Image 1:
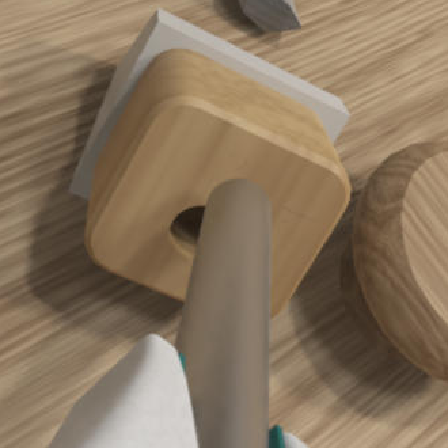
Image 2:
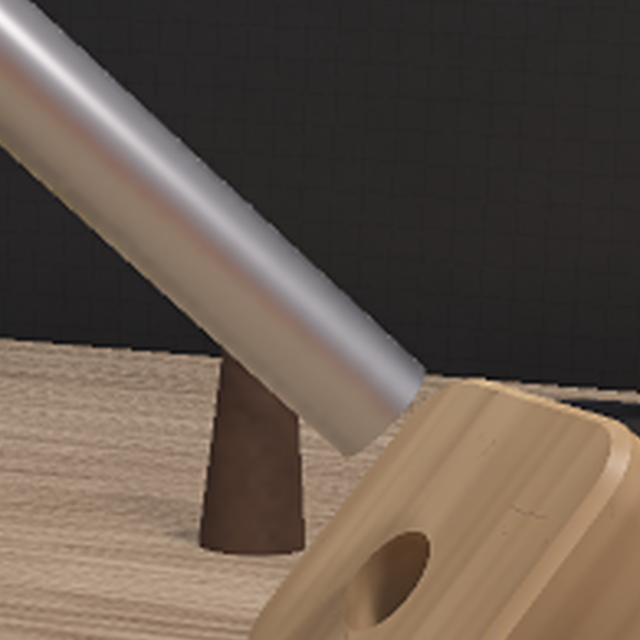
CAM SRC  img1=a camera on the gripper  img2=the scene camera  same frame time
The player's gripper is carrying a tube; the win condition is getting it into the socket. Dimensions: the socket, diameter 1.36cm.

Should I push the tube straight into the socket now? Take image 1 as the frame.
No. Swing the tube's back end 7° to the right and 8° further from the camera, pivoting on its tip. Move the tube 8.5 mm to the left and 11.2 mm further from the camera. Then push it straight in.
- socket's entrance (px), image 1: (200, 233)
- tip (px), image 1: (238, 210)
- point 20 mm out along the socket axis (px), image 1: (205, 284)
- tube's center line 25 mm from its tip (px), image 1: (232, 261)
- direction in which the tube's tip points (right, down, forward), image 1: [0.03, -0.18, 0.98]
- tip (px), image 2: (383, 411)
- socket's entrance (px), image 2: (385, 581)
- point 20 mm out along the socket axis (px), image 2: (257, 474)
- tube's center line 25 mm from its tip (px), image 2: (216, 258)
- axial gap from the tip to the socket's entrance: 12.9 mm
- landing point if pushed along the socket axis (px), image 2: (462, 481)
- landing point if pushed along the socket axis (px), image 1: (232, 181)
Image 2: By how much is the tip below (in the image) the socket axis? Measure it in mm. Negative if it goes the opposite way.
-14.0
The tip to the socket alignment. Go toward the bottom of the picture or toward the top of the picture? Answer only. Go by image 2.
down
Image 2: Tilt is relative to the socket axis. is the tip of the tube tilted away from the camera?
no
